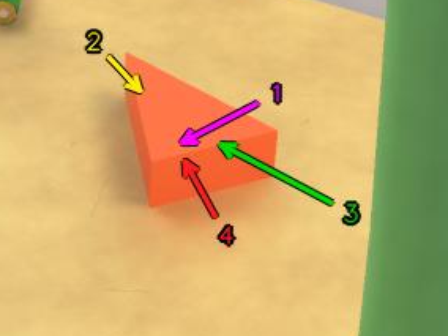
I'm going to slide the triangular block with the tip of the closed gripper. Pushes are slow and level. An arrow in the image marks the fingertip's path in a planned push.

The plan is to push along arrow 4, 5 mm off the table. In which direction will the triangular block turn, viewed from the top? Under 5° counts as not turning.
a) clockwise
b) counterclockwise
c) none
c

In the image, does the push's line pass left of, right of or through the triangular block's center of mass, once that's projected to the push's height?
Through it

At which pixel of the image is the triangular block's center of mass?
(182, 134)

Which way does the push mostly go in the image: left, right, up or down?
up
